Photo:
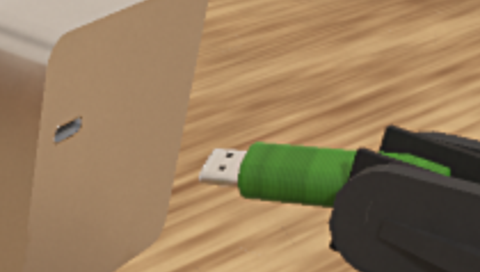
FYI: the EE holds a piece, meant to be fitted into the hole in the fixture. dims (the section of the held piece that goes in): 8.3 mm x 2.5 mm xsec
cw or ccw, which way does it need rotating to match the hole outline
cw

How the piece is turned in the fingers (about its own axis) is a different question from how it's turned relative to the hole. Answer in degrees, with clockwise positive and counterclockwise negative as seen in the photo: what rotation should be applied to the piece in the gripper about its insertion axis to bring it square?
+18°

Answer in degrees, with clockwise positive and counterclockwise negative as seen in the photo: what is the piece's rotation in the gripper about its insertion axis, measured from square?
-18°

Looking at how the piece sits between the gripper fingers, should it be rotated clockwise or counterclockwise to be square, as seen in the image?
Clockwise

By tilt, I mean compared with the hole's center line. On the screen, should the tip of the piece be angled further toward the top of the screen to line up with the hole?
Yes

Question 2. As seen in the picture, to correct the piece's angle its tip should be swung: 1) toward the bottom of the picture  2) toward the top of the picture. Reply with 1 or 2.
2

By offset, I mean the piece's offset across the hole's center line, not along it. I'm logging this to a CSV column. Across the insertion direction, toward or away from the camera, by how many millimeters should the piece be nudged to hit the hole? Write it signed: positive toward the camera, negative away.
-1

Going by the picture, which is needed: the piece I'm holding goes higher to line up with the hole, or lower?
lower
